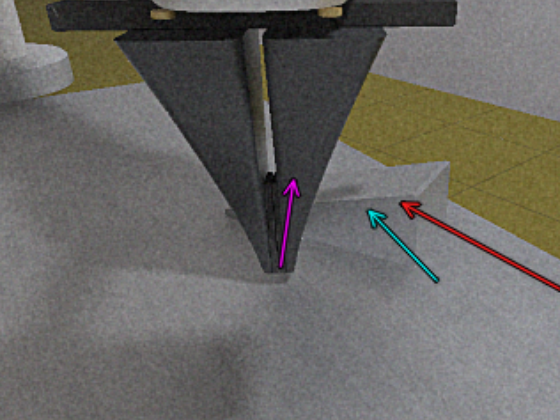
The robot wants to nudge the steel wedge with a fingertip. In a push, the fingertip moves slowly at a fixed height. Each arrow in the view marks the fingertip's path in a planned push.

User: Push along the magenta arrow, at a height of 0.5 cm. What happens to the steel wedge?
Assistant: It slides, and turns clockwise by about 35° (seen from above).
